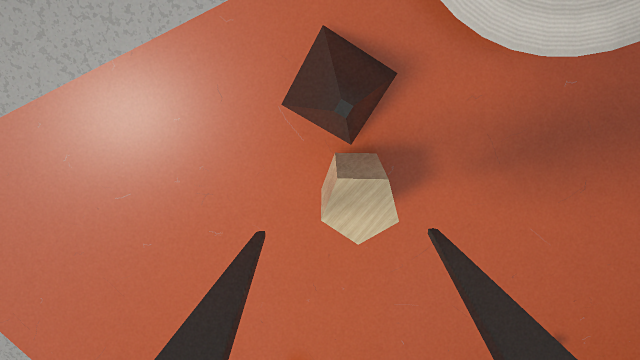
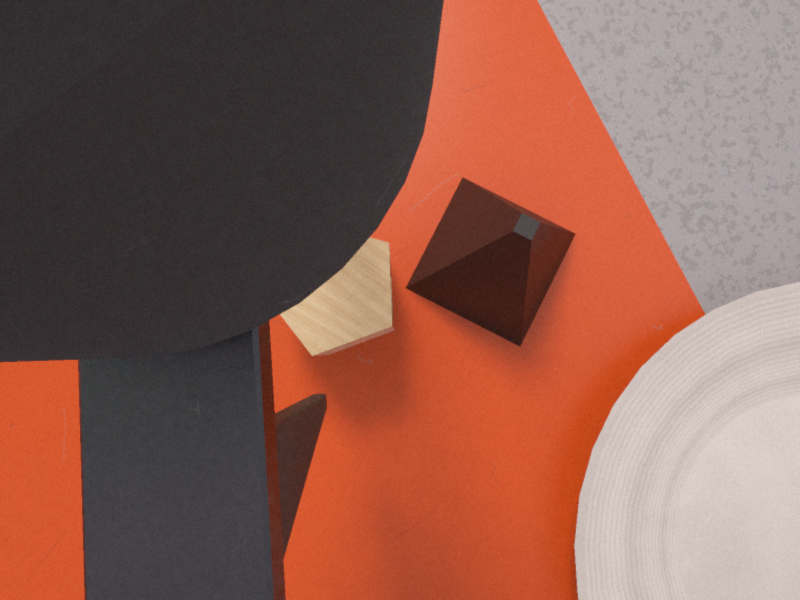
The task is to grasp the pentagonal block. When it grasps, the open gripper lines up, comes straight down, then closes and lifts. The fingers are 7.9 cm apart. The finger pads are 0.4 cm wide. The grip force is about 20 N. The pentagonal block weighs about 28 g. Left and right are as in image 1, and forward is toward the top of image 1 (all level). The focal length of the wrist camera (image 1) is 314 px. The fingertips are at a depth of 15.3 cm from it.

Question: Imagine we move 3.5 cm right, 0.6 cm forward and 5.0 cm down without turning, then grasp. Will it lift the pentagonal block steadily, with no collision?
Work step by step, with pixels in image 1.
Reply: Open fingertips: (335, 181) and (462, 179)
Their height above the table: 0.6 cm
Way in: a finger hits the pentagonal block at (336, 206).
Answer: No.

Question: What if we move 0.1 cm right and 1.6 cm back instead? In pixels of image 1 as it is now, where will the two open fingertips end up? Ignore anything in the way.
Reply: (269, 260) and (425, 258)

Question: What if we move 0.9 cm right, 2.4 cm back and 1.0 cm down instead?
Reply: (287, 260) and (432, 258)

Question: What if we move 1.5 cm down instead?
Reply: (270, 218) and (419, 215)

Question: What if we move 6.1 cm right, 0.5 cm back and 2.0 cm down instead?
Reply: (382, 222) and (527, 220)

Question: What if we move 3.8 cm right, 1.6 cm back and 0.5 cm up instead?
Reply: (341, 268) and (504, 266)

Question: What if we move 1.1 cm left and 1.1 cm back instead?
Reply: (244, 252) and (402, 249)
